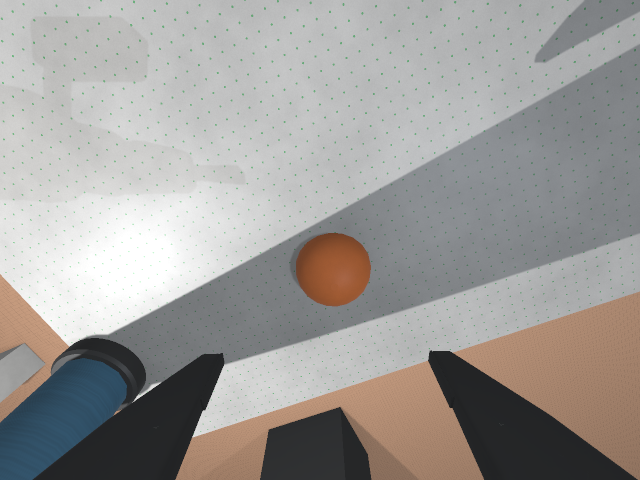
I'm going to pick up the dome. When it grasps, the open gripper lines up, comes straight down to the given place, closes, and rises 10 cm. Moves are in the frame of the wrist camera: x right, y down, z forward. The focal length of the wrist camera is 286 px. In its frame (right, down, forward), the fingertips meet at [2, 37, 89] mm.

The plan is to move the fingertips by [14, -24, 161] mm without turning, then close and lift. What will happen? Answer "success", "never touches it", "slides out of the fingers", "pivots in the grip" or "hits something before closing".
slides out of the fingers

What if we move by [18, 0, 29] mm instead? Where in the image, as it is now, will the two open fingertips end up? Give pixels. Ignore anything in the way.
[291, 328] and [445, 326]

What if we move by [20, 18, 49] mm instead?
[298, 353] and [430, 351]

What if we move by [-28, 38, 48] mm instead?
[199, 395] and [331, 394]

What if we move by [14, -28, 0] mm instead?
[269, 270] and [474, 267]

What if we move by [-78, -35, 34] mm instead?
[71, 244] and [217, 241]

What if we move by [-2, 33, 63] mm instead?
[260, 370] and [380, 368]
